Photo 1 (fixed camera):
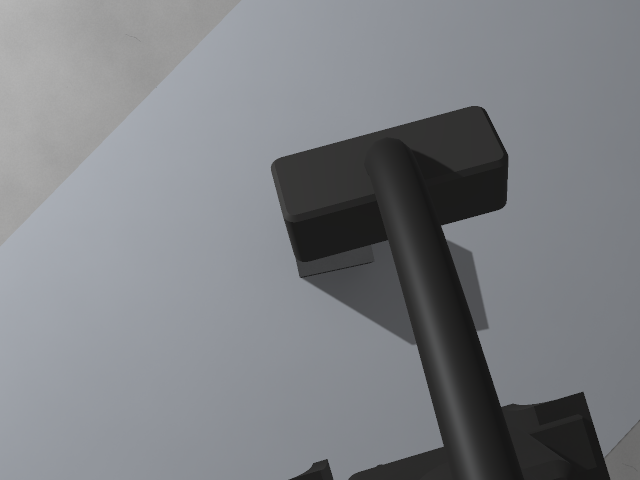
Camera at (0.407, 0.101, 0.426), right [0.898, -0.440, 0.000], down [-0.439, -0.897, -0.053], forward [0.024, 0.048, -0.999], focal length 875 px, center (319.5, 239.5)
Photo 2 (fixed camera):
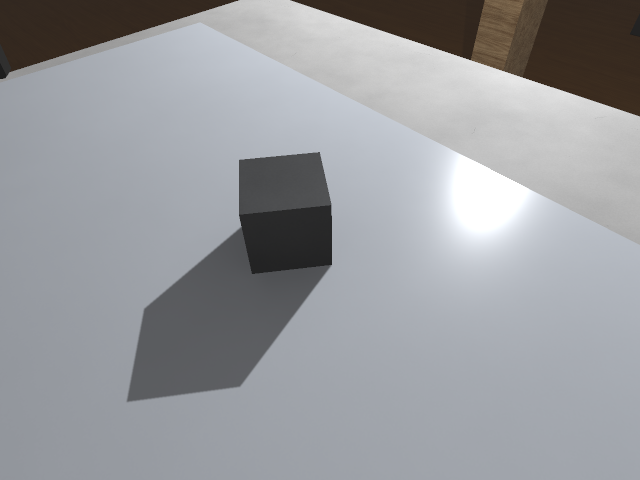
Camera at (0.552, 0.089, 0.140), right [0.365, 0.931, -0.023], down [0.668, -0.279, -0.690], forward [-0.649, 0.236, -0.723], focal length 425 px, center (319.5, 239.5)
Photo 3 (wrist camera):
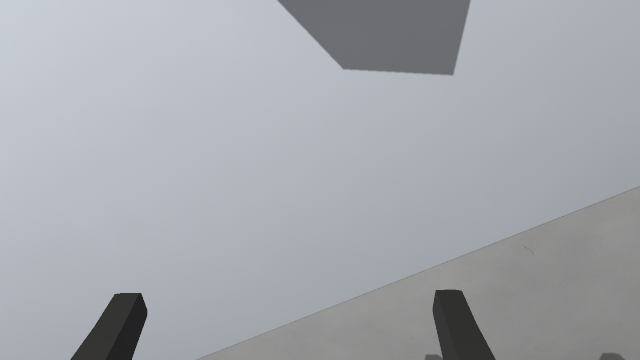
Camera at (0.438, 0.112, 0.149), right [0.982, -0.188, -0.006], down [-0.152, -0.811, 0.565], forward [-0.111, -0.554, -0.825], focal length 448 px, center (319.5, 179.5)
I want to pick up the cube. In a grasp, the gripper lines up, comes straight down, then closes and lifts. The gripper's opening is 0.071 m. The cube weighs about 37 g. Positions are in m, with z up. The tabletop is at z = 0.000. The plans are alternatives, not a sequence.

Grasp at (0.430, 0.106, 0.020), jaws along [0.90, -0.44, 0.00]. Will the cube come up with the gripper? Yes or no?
Yes

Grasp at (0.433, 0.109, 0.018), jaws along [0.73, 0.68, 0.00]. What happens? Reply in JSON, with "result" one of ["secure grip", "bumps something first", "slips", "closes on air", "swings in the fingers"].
{"result": "slips"}

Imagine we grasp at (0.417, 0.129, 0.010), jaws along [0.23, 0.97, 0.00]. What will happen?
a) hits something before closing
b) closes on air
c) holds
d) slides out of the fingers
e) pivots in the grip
c

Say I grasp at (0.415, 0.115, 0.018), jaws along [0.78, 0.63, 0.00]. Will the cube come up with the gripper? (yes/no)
yes

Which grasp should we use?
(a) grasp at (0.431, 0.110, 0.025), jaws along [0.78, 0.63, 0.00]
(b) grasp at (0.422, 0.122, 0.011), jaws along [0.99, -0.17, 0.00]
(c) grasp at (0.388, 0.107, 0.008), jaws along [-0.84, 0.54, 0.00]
(b)

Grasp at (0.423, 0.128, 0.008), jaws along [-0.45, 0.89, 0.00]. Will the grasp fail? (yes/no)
no

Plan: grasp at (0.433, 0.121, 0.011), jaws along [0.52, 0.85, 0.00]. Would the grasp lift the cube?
Yes
